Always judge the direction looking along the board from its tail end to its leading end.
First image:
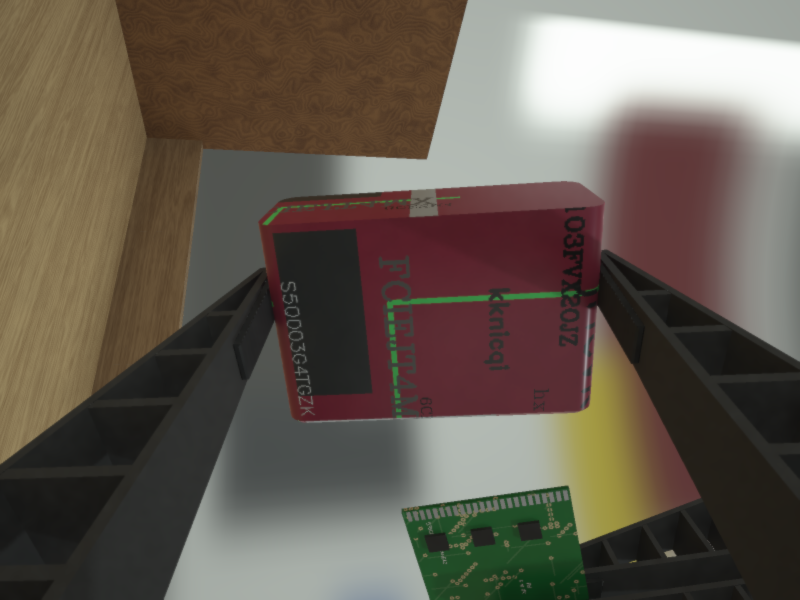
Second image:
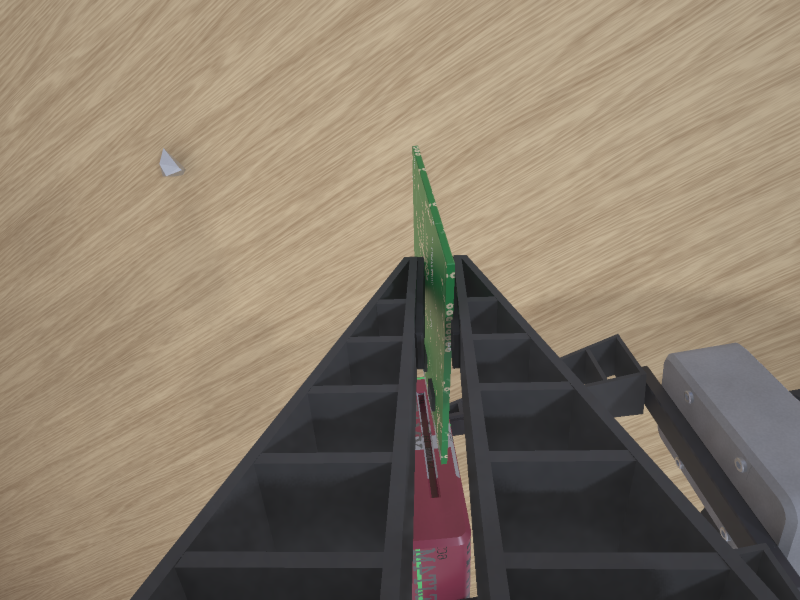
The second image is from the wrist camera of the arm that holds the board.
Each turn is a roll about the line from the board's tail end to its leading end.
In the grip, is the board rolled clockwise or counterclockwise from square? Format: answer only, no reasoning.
counterclockwise
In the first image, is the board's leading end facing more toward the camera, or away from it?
toward
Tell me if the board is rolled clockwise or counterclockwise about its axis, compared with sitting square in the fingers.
counterclockwise
